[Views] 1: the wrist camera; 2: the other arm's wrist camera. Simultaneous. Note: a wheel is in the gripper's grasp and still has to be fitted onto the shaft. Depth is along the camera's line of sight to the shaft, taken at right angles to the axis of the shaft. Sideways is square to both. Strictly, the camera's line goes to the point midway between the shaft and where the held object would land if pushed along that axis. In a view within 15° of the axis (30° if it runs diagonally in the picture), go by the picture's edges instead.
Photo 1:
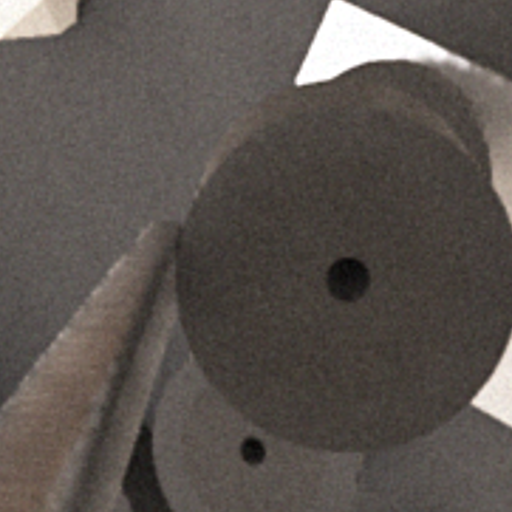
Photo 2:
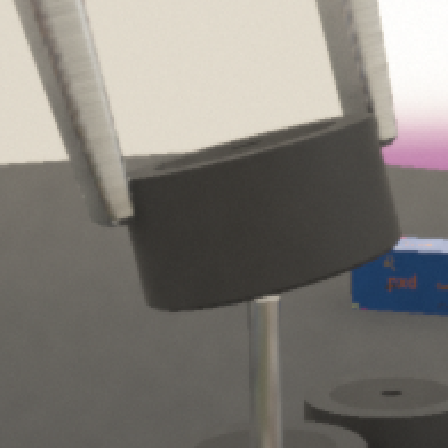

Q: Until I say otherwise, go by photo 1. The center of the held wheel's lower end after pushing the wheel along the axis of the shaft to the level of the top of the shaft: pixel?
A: (344, 213)
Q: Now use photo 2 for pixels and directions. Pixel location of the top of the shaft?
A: (264, 298)
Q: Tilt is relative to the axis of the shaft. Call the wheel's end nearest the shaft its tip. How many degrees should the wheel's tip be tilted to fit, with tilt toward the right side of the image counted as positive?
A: -12.6°
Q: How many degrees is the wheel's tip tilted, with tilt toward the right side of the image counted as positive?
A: 12.6°
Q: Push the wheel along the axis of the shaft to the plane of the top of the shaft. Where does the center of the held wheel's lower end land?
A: (276, 299)
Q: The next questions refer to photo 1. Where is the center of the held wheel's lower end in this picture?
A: (340, 220)
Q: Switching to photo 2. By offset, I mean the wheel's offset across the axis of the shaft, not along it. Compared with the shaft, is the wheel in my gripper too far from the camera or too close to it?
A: It's too close to the camera.
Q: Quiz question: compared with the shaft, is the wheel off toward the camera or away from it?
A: Toward it
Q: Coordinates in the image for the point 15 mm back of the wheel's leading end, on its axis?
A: (254, 182)
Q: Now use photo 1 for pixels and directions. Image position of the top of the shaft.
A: (353, 226)
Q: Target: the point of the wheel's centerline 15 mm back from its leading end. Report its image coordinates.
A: (345, 260)
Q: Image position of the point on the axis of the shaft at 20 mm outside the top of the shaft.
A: (332, 265)
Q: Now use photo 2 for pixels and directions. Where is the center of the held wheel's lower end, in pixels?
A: (276, 270)
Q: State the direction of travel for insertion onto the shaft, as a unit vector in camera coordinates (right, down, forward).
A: [0.02, 1.00, -0.05]
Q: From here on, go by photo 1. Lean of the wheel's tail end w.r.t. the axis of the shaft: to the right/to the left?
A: Right
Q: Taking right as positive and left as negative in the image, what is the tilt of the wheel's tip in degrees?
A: -12.5°
